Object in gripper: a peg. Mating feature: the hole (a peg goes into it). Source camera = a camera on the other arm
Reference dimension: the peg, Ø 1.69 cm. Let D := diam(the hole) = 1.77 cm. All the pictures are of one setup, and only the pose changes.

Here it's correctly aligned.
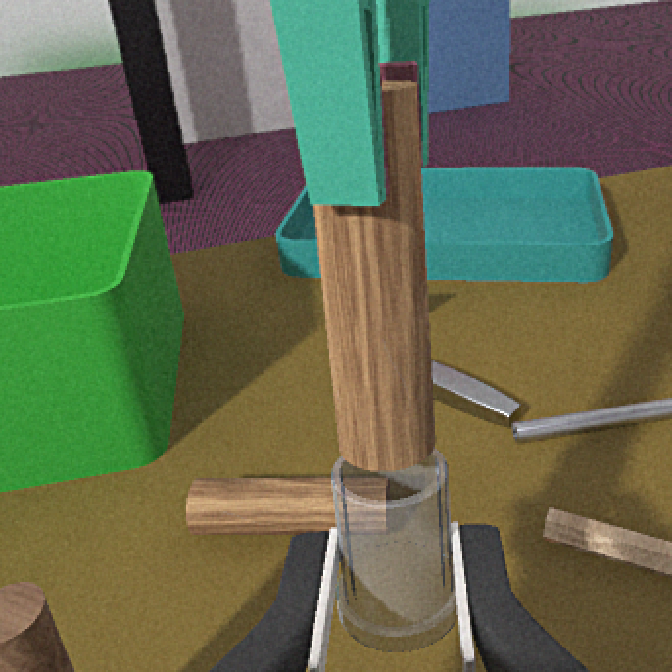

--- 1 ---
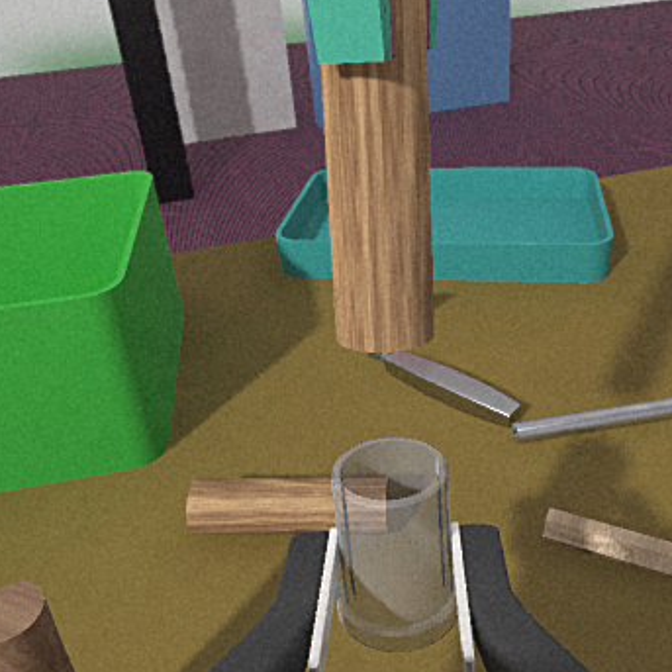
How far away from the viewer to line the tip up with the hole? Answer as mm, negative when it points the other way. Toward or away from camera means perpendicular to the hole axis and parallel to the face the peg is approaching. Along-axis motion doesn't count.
-4.8
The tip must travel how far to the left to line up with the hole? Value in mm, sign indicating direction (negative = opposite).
1.1
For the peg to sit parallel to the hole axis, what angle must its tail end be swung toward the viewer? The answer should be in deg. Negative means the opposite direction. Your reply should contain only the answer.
6
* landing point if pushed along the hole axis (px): [394, 452]

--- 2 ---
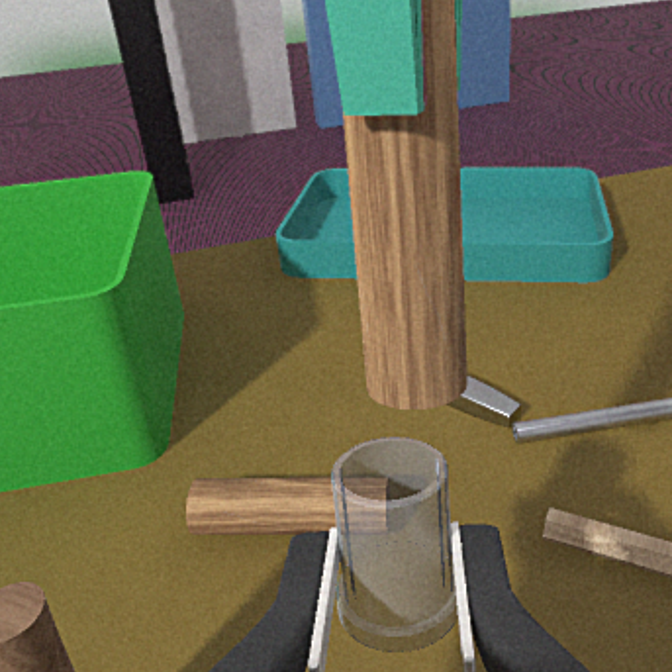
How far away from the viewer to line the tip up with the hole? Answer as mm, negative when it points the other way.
1.4
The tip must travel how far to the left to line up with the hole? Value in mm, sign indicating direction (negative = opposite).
5.8
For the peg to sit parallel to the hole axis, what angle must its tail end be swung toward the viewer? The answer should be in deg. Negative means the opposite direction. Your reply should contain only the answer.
0
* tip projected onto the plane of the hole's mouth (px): [422, 470]

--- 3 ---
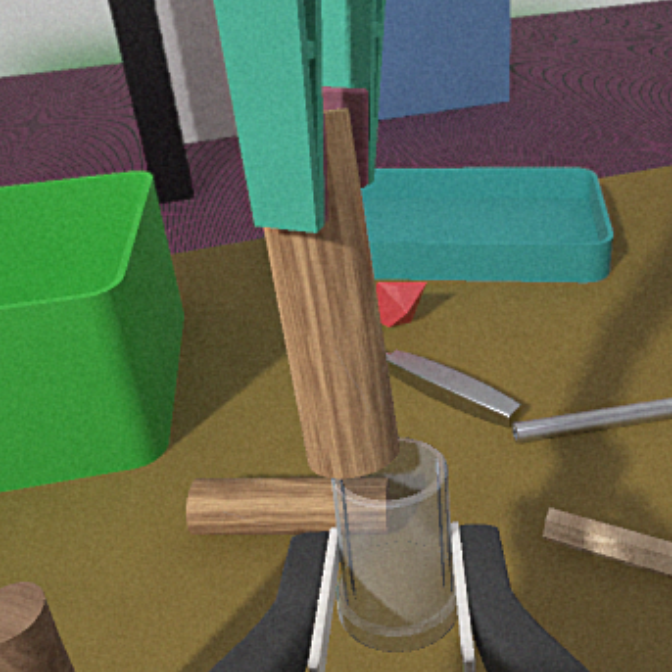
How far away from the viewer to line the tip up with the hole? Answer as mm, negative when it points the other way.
-4.4
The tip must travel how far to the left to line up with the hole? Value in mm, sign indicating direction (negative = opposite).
-6.0
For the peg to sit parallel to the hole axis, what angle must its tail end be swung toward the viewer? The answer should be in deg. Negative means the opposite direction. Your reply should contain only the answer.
5
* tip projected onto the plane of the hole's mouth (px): [354, 457]

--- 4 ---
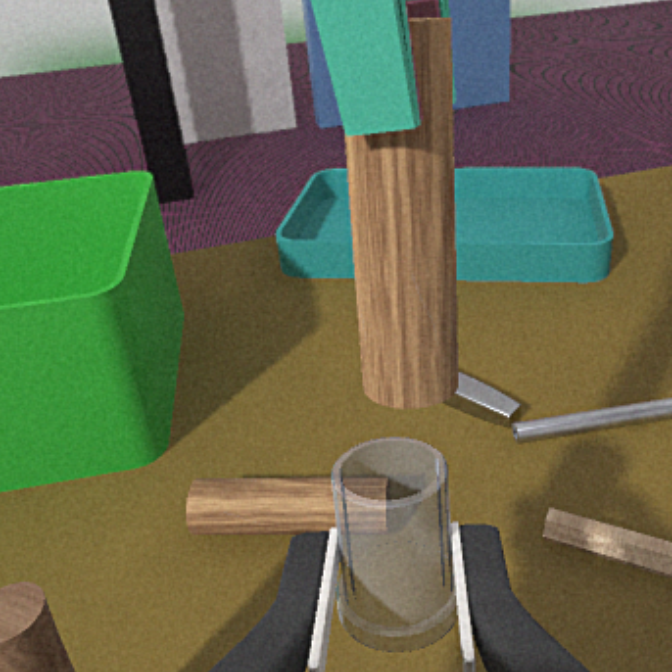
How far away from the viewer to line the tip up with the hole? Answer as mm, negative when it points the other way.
-4.2
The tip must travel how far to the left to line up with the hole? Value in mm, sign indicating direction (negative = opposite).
4.8
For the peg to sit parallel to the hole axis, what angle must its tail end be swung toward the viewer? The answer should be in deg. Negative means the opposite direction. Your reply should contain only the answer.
0
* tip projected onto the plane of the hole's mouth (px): [415, 452]

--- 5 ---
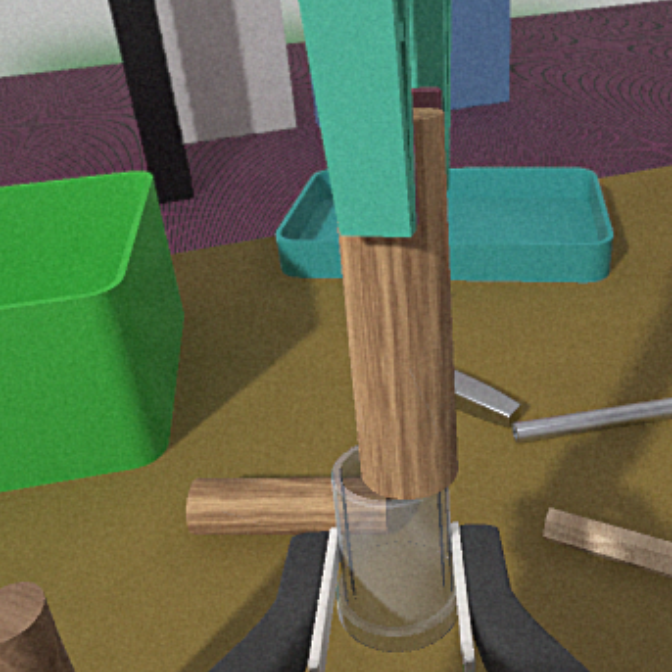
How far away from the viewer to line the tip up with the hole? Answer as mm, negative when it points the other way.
2.4
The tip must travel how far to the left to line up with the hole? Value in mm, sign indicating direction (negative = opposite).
3.5
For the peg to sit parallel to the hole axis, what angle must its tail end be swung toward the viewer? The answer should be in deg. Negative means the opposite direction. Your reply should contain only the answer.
0
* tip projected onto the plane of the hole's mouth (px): [409, 475]

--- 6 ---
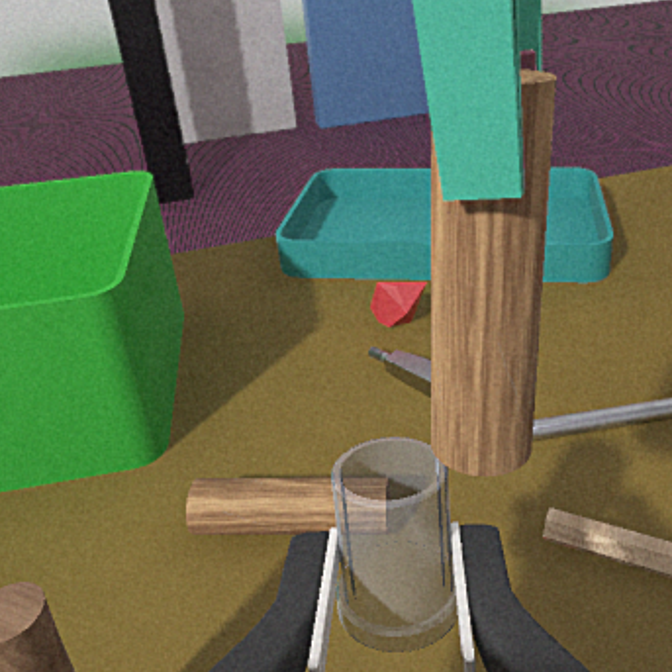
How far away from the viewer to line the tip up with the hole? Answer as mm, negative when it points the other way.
3.4
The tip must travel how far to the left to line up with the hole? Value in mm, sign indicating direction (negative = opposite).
16.0
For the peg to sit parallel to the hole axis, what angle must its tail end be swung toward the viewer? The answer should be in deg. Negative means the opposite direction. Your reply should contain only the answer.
-3
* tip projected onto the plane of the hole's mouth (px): [481, 476]

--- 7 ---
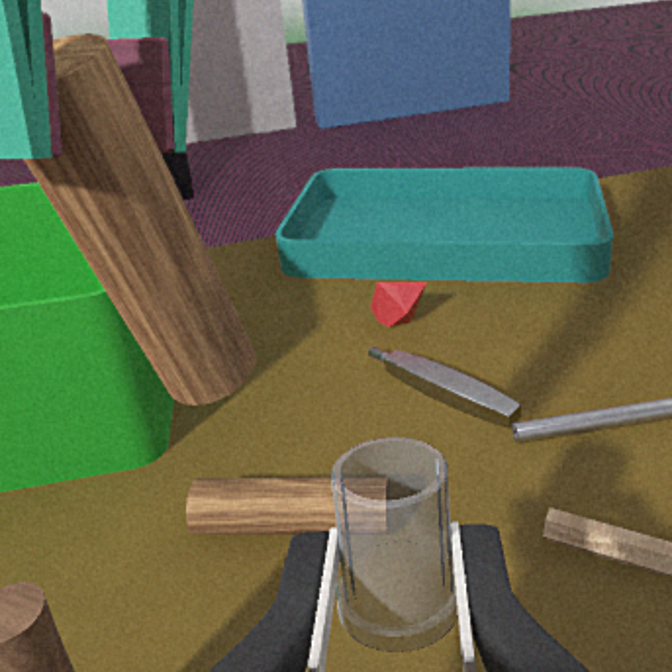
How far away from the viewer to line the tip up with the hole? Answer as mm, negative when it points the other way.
-16.0
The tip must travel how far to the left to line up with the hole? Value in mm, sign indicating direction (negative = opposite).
-29.2
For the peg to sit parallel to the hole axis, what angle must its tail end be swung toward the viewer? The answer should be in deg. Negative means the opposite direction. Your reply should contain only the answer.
-19
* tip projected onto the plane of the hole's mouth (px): [224, 445]
